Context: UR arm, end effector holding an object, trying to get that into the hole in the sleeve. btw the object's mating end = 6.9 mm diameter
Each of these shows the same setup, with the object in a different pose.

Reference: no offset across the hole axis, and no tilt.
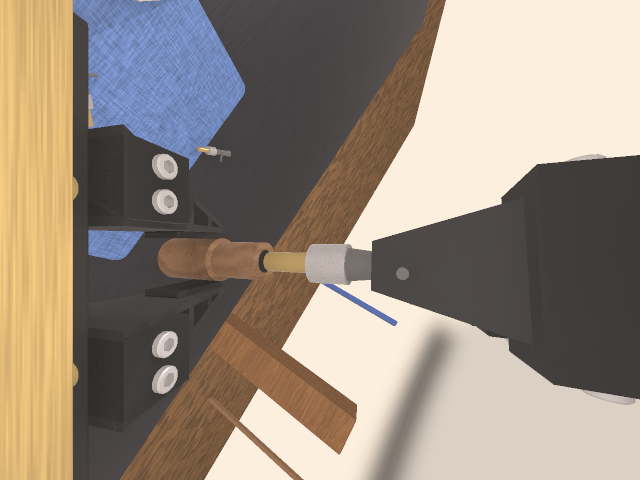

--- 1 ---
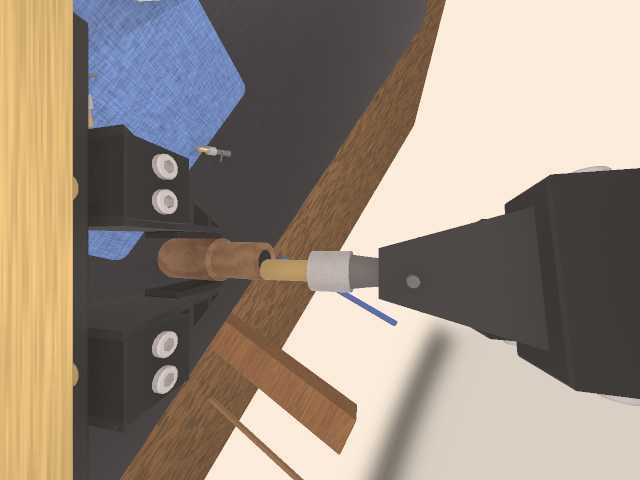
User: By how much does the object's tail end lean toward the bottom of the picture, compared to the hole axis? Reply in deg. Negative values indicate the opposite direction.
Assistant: -1
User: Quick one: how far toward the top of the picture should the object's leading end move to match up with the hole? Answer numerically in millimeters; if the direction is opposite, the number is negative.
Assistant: 2.9
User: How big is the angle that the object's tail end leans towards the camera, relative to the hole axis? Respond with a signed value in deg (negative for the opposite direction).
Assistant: -5
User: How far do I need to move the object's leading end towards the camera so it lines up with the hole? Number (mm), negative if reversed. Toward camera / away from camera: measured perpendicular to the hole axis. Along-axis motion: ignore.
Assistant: -3.7
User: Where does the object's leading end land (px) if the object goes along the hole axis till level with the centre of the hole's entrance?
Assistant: [258, 269]

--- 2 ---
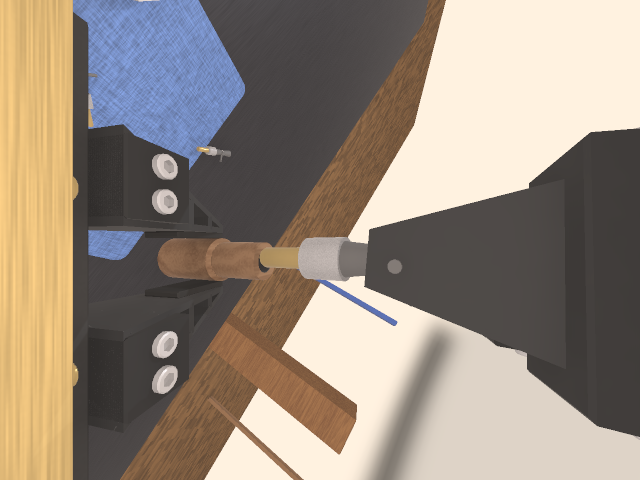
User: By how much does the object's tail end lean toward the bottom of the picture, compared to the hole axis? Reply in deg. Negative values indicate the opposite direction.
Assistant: 0
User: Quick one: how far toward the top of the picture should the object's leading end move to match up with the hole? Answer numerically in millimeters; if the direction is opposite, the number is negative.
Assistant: -1.4
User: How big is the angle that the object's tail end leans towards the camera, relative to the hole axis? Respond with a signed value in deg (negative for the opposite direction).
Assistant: 7
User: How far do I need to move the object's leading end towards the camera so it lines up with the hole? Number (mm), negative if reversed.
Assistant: -3.1
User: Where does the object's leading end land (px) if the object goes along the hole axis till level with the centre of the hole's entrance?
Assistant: [260, 257]

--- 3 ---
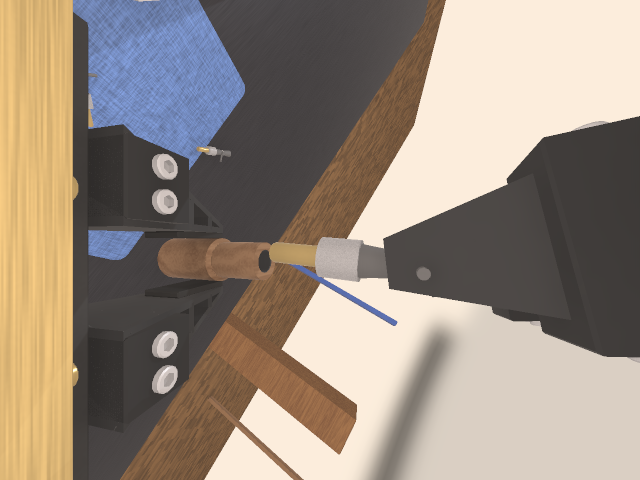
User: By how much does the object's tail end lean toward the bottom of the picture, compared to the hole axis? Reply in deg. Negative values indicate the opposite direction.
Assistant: 4
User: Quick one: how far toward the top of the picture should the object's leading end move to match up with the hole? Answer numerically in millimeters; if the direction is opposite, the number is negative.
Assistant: -3.3
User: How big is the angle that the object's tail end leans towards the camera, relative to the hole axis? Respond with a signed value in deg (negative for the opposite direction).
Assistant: -3
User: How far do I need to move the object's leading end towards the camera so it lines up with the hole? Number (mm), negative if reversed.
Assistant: -3.0
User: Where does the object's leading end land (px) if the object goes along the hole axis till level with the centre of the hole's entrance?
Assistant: [260, 251]

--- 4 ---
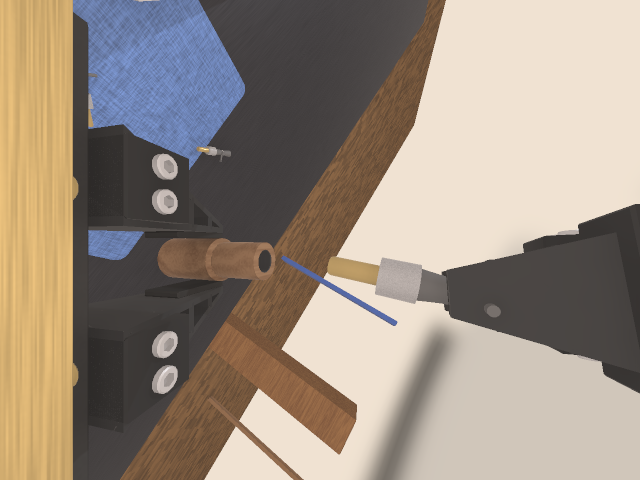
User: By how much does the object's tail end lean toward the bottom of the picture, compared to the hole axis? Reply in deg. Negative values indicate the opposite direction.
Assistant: 10
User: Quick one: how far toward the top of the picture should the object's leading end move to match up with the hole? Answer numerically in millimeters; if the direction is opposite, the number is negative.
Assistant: 0.5
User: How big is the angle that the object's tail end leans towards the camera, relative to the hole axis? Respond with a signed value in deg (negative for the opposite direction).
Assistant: -4
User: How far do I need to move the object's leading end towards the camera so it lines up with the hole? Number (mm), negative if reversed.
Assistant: 8.3
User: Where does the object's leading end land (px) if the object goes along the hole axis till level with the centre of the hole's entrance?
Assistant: [277, 263]

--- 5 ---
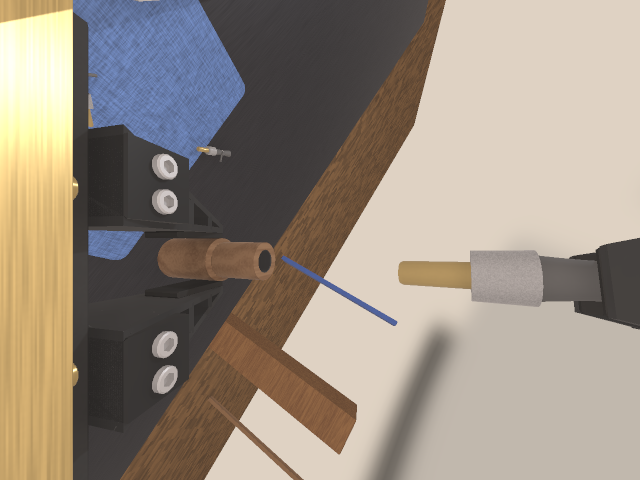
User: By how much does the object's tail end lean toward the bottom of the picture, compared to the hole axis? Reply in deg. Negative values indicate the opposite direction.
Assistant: 0
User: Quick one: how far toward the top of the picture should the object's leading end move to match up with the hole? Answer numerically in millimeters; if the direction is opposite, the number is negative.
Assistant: 1.8
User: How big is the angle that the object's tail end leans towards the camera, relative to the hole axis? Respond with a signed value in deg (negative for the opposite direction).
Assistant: 10
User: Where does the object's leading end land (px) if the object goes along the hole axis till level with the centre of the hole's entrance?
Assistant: [265, 266]

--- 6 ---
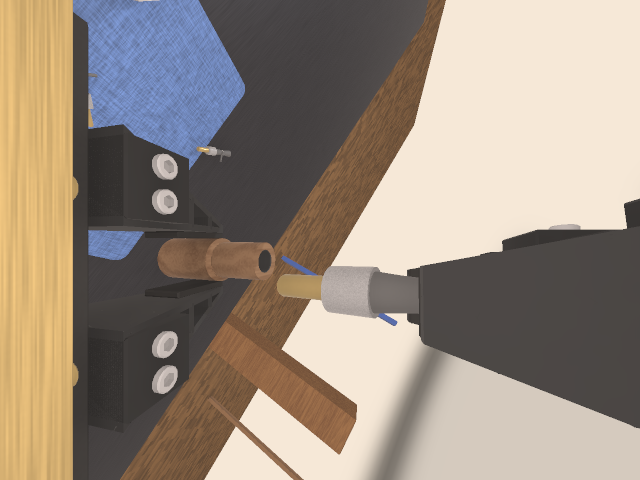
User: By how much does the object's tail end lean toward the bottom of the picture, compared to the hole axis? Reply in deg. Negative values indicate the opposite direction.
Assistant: -1
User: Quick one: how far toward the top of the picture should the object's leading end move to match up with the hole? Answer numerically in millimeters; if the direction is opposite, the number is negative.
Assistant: 7.5
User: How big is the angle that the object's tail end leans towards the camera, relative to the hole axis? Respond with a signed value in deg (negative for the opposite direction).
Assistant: 9
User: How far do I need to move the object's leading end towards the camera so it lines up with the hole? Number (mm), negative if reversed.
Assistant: -6.3
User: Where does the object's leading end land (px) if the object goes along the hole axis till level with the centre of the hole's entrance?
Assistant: [252, 282]

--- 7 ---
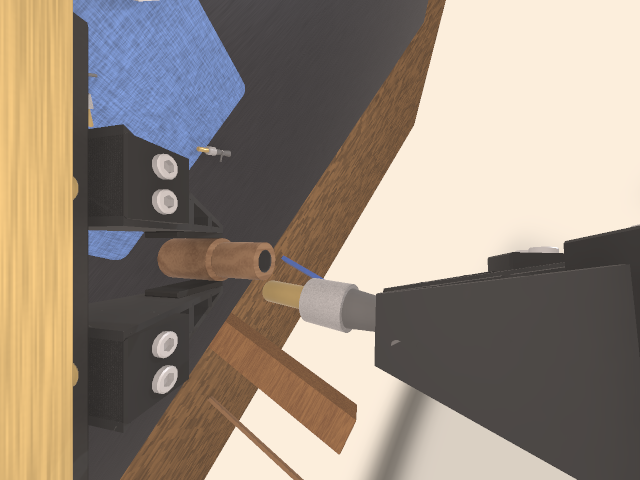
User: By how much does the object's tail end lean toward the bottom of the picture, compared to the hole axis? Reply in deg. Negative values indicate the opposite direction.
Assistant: 4
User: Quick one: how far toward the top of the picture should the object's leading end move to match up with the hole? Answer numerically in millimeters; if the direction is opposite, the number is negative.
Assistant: 9.8
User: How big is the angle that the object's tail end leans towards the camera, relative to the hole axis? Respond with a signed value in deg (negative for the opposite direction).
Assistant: 11
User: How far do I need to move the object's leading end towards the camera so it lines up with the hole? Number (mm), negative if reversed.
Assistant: -3.8
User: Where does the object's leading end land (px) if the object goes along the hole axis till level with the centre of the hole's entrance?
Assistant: [256, 289]
